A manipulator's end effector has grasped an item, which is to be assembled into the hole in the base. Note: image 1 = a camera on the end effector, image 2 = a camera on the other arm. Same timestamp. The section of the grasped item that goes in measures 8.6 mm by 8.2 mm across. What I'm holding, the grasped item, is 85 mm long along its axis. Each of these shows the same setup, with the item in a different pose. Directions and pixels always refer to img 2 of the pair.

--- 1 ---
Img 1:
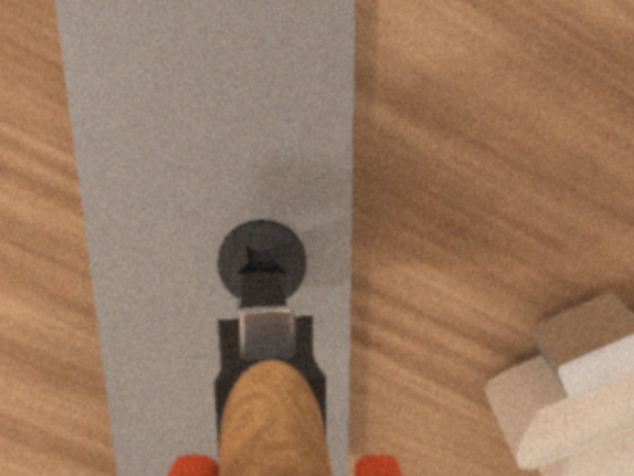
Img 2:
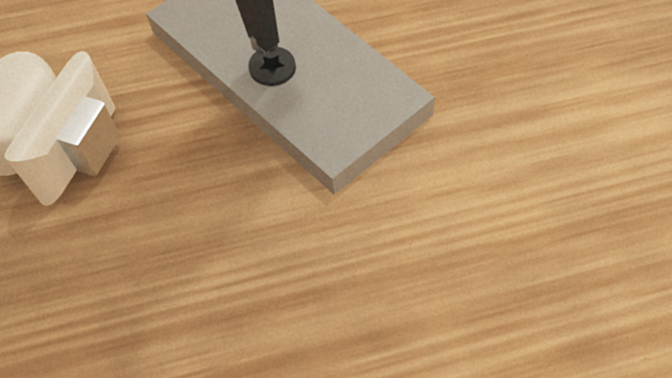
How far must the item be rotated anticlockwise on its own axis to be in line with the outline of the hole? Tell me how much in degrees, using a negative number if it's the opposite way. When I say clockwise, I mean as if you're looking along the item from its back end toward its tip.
0
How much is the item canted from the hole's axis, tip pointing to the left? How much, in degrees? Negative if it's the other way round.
-2
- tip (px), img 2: [266, 49]
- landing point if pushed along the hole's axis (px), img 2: [268, 61]
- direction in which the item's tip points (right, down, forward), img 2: [0.00, 0.38, 0.92]

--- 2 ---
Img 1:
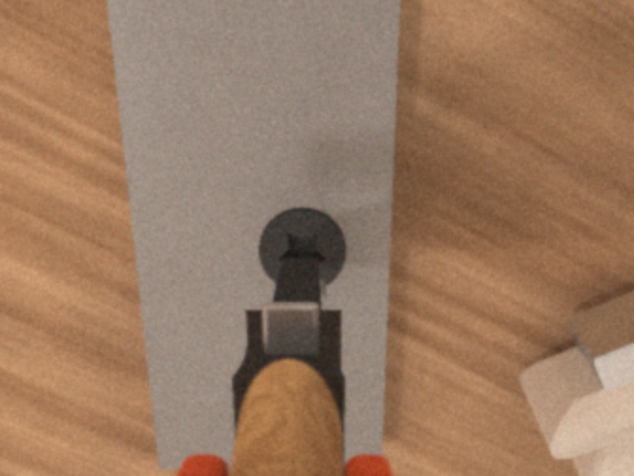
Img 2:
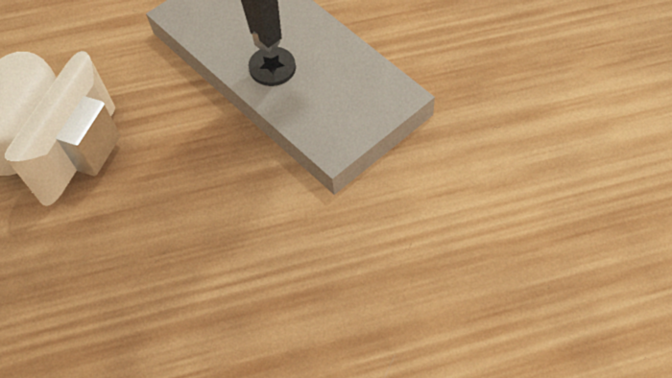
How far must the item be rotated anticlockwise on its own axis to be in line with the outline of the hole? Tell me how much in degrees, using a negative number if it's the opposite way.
0
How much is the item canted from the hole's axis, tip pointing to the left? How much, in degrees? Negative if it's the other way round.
0
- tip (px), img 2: [268, 46]
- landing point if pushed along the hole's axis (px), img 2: [271, 64]
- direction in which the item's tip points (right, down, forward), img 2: [-0.02, 0.44, 0.90]

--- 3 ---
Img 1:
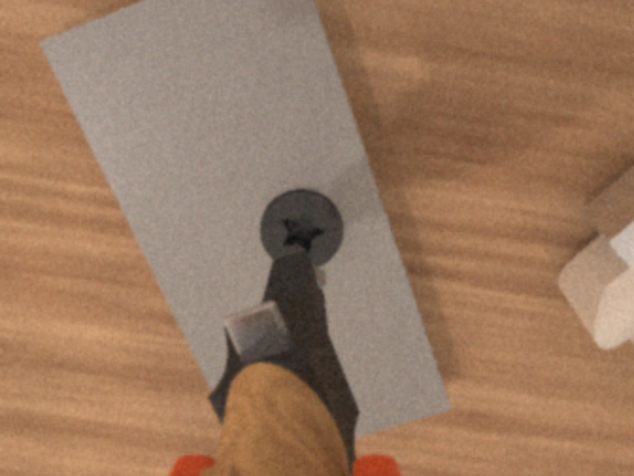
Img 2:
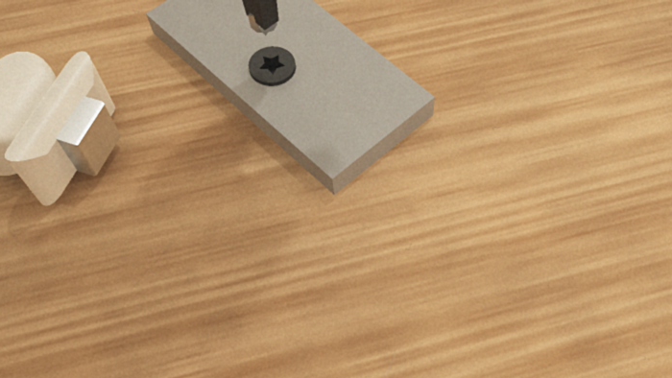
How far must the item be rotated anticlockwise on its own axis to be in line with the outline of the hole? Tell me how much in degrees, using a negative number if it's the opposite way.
0
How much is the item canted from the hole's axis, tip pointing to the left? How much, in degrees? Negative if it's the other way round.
0
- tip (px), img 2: [265, 29]
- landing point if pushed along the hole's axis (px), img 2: [272, 64]
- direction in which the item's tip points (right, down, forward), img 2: [-0.02, 0.44, 0.90]
